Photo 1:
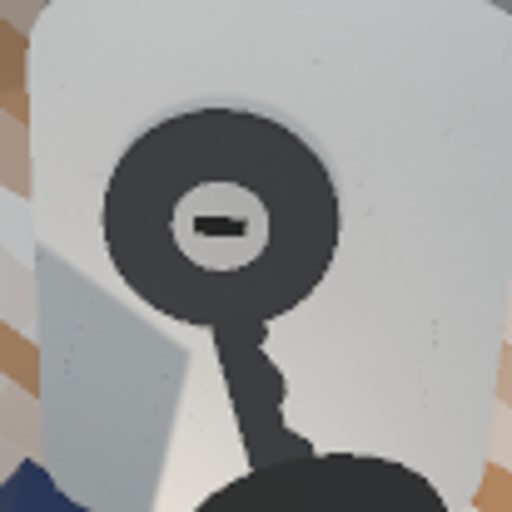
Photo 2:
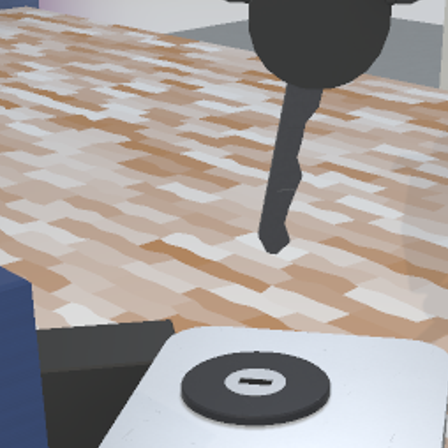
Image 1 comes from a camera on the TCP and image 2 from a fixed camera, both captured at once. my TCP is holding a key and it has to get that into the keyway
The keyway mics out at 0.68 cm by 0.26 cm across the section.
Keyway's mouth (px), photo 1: (220, 226)
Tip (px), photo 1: (237, 319)
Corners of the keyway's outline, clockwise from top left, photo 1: (194, 215), (247, 218), (246, 236), (194, 234)
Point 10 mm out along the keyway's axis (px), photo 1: (216, 259)
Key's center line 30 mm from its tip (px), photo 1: (283, 462)
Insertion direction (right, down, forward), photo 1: [0.01, -0.51, 0.86]
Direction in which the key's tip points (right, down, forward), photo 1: [-0.18, -0.51, 0.84]
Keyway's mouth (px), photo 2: (255, 381)
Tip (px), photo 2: (271, 251)
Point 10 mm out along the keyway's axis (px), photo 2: (255, 337)
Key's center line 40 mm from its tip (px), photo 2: (314, 42)
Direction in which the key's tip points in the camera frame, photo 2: [-0.16, 0.85, 0.50]
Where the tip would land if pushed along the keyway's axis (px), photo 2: (271, 380)
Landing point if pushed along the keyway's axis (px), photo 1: (245, 219)

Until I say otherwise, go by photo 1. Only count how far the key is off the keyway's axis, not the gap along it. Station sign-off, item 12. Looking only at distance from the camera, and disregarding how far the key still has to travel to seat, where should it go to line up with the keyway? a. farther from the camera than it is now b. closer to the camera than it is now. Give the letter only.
a

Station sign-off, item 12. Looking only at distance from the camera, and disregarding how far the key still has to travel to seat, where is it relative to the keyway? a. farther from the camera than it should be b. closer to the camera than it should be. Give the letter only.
b

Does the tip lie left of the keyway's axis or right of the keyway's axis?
Right

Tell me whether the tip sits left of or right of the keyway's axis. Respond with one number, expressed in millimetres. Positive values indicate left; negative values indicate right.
-3.0

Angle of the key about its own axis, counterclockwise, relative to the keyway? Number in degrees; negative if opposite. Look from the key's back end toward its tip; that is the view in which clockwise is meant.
13
